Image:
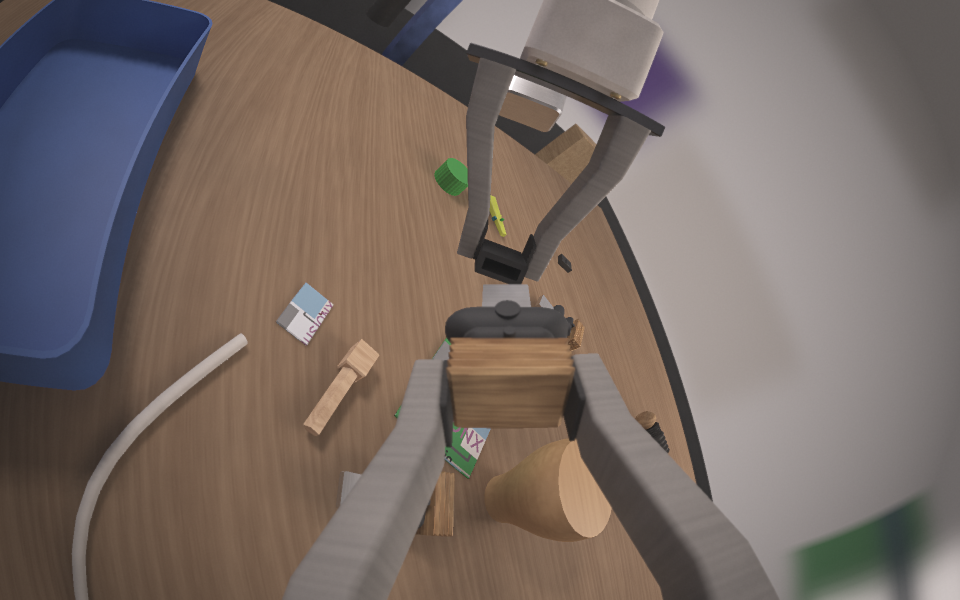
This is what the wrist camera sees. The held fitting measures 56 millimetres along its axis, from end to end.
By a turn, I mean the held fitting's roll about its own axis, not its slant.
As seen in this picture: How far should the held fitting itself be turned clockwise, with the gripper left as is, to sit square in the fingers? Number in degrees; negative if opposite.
0

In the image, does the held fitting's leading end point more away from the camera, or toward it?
Away
